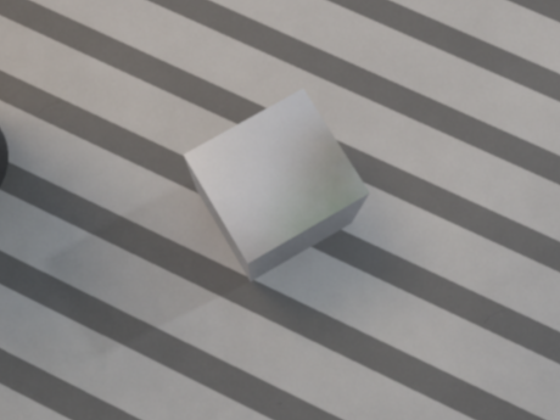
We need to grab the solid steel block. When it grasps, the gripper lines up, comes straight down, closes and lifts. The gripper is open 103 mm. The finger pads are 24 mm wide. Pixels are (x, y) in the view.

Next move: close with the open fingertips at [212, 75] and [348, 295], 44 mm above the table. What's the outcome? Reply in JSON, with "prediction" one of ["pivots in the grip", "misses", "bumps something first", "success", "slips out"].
{"prediction": "success"}
